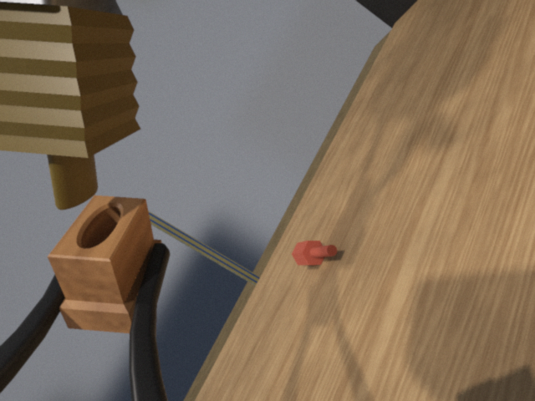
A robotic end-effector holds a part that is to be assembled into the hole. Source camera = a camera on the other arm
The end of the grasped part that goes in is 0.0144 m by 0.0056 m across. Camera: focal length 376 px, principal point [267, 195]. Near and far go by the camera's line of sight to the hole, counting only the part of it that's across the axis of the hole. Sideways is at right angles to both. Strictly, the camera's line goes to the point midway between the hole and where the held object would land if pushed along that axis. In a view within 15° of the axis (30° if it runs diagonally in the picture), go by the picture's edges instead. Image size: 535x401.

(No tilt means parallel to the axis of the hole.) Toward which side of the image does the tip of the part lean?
Left
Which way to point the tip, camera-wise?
Away from the camera.
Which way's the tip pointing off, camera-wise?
Toward the camera.
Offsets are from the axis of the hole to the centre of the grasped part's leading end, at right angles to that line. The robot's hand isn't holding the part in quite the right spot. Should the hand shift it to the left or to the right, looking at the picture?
It should shift it to the right.
